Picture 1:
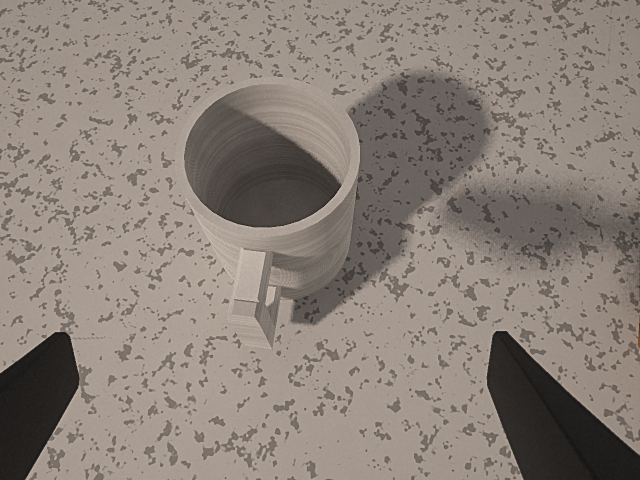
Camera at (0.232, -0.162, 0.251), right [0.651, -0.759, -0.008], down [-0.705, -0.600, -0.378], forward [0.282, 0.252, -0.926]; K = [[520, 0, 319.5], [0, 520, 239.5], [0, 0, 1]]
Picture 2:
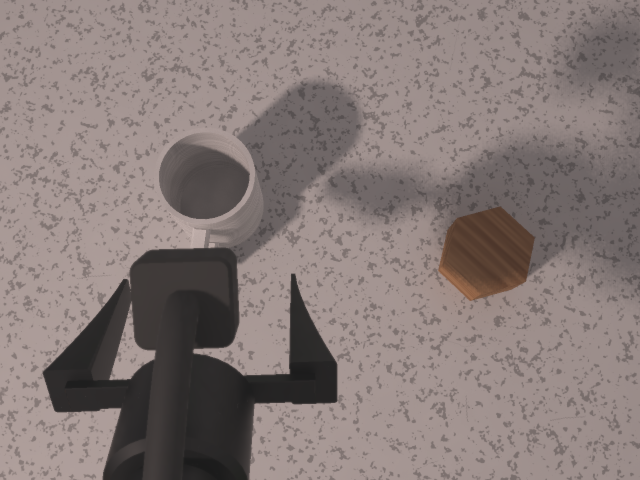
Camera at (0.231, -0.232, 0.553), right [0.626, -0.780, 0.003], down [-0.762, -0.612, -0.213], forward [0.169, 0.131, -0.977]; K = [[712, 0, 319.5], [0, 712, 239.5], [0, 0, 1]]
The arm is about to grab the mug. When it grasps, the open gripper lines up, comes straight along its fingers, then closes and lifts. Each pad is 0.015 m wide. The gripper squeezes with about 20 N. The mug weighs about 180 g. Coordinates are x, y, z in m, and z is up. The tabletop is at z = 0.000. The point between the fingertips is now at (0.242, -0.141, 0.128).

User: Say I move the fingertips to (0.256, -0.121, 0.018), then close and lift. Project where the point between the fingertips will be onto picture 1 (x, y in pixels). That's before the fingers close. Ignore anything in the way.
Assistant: (288, 343)

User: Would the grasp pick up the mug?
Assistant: Yes
